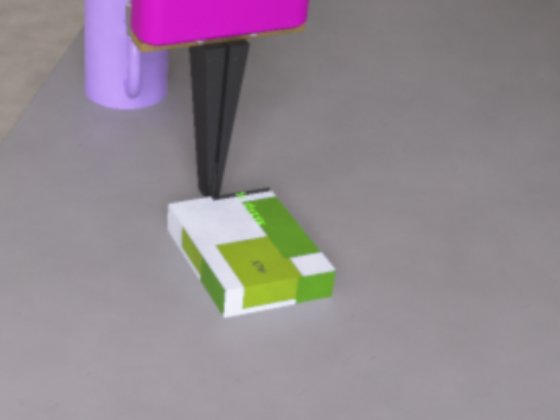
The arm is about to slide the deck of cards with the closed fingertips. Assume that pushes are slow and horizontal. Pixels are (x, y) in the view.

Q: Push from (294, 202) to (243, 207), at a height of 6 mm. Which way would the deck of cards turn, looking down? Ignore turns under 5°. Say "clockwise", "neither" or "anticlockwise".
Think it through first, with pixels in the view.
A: In the view, it goes mostly left.
The center of mass is at (247, 248). Projected to the push's height, it's at (247, 254).
The push's line passes above the center of mass.
Pushing left, above the center of mass, turns it counterclockwise.
Answer: anticlockwise
